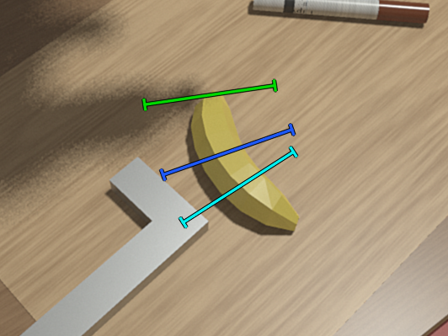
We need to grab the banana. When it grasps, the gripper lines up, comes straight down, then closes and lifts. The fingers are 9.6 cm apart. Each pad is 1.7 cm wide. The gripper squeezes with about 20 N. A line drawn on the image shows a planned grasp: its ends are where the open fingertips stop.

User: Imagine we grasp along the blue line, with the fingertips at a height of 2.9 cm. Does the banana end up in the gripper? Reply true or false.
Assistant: false
